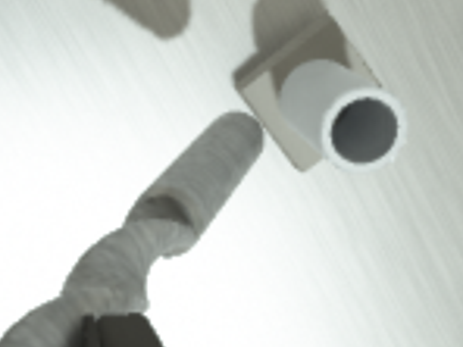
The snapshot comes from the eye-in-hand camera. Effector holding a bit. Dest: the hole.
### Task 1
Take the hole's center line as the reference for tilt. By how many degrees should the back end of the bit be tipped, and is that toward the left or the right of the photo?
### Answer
20°, toward the right.
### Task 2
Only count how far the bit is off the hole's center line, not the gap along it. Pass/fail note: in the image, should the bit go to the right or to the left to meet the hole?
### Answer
To the right
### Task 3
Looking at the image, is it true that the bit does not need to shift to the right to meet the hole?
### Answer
No
